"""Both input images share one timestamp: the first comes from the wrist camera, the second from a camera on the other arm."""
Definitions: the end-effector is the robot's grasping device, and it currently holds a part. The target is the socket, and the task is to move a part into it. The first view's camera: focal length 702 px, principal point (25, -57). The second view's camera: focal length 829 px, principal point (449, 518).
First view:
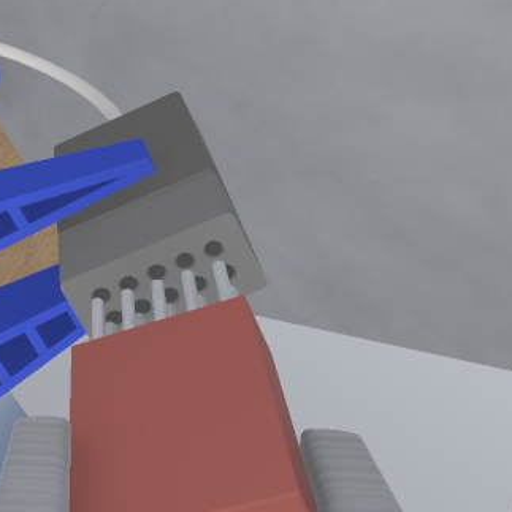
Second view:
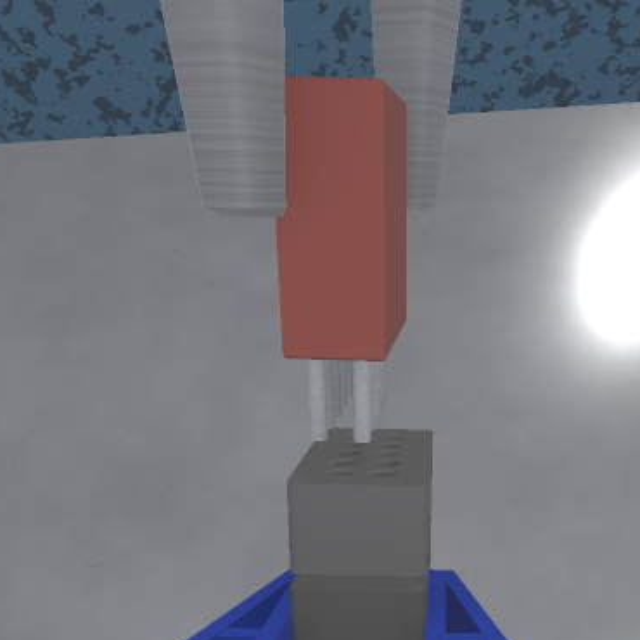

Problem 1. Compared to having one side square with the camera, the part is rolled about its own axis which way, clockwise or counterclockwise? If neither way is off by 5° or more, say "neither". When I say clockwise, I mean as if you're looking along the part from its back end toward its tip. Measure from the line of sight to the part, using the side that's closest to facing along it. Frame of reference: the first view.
Counterclockwise
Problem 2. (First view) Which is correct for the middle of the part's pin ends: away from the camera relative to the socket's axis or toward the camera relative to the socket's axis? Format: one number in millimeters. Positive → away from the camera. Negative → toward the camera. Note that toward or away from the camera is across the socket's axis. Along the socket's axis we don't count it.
-2.0
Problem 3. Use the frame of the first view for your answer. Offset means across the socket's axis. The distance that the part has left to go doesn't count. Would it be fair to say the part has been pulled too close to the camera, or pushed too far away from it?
pulled
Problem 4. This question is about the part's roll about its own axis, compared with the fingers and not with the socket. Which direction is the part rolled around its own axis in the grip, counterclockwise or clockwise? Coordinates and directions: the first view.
Counterclockwise
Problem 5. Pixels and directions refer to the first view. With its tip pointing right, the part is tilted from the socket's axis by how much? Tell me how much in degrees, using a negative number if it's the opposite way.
+4
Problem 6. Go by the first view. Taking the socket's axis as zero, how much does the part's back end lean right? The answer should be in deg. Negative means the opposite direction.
-4
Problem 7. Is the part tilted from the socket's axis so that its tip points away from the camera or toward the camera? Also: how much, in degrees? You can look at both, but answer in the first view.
1° toward
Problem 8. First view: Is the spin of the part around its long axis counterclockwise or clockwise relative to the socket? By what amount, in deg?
2° clockwise
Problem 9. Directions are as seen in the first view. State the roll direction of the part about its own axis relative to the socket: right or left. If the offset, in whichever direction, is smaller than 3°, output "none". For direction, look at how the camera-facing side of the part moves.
none
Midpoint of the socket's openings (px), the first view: (163, 285)
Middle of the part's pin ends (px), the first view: (163, 296)
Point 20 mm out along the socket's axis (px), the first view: (188, 389)
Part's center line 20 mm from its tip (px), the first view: (178, 412)
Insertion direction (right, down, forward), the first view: [0.01, -0.25, 0.97]
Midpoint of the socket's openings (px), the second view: (369, 452)
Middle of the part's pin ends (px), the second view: (353, 416)
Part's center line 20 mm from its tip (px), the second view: (349, 252)
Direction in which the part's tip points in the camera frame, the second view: [-0.02, 0.93, 0.38]
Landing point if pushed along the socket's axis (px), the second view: (353, 452)
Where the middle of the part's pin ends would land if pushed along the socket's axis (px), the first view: (158, 275)
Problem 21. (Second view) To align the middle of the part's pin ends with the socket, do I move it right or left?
Right
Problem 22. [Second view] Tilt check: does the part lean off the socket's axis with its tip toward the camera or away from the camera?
Away
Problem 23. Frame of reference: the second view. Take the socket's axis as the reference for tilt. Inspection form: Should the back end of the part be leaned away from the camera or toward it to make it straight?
The back end should be leaned 5° away from the camera.
